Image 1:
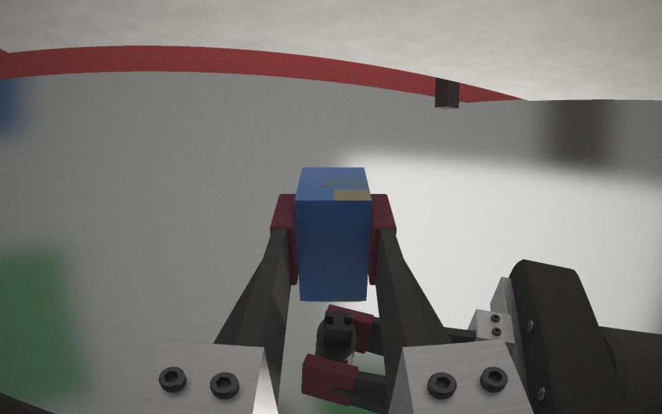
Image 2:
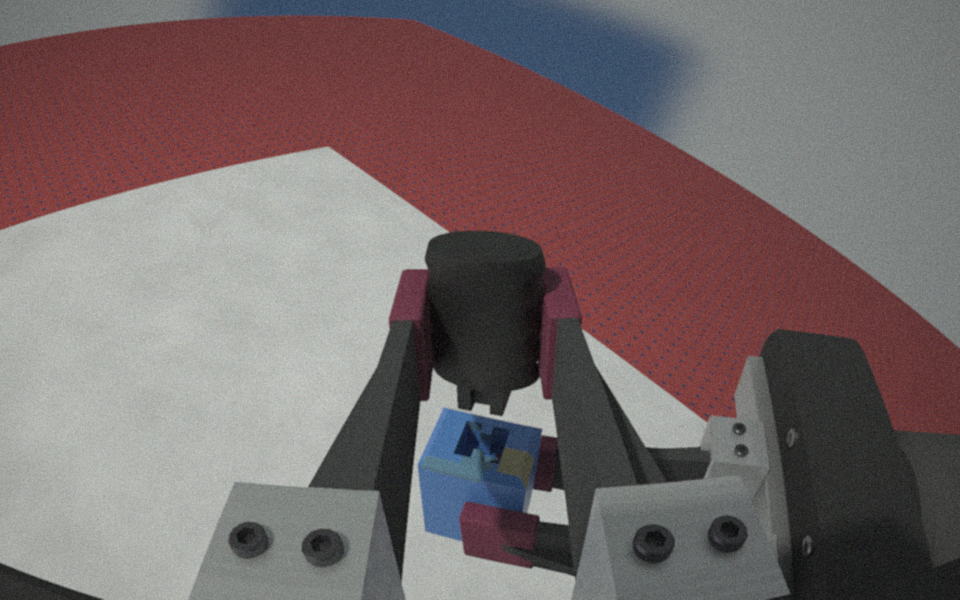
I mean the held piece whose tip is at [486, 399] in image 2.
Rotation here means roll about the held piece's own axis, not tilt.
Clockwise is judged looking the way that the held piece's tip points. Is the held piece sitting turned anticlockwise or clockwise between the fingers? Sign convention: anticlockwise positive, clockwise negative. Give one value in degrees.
-15

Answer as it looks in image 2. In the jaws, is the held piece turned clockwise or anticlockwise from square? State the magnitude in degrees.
clockwise, 15°

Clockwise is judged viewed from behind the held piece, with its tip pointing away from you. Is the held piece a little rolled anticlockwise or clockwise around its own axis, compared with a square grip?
clockwise

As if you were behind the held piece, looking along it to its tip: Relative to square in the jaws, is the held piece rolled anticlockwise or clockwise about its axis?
clockwise

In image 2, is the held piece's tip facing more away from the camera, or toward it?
away
